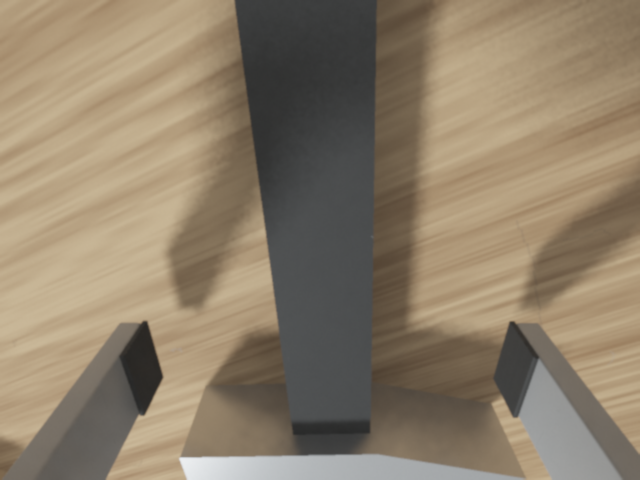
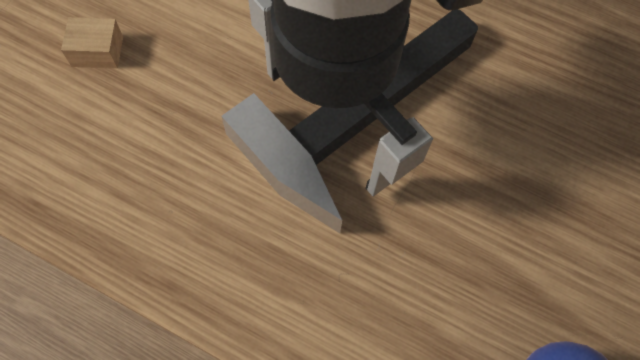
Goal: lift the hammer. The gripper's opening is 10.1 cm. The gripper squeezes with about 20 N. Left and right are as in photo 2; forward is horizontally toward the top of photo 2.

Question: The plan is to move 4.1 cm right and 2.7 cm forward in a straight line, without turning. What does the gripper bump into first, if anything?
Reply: Nothing
